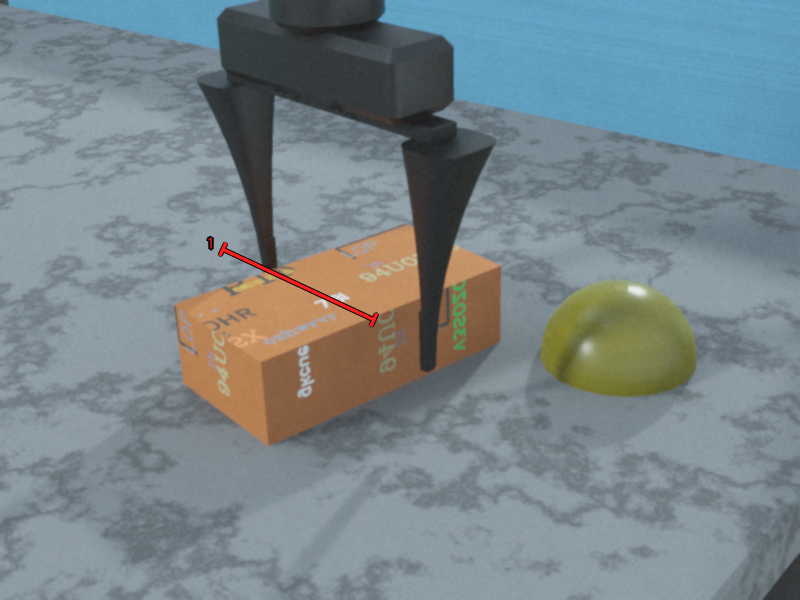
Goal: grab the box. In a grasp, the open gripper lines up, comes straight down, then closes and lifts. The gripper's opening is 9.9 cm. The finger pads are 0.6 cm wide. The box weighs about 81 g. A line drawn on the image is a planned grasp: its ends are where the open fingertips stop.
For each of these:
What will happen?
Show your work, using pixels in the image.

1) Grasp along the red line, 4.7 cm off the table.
Open fingertips: (222, 249) and (373, 319)
Way in: clear.
Between the pads: nothing. They close 0.8 cm short of it.
Answer: The fingers miss it, and close on air.
